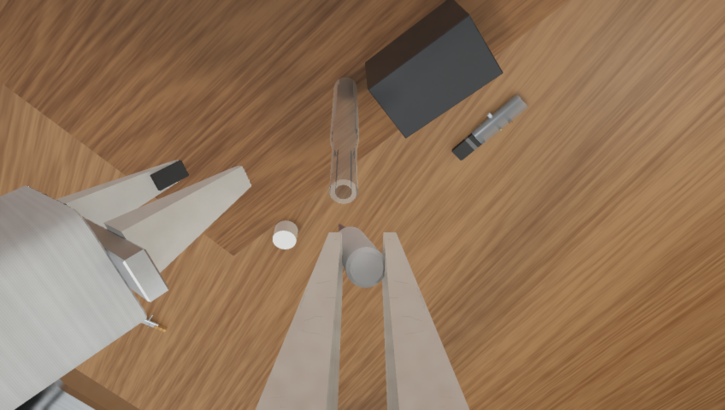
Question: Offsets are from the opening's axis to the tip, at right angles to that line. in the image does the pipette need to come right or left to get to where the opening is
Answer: right
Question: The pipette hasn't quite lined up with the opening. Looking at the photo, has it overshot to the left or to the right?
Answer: It has overshot to the left.
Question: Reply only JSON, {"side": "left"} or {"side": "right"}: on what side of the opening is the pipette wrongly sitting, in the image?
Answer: {"side": "left"}
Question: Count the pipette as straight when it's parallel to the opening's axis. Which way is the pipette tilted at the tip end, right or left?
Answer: Left
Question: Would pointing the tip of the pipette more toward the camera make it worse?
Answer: No
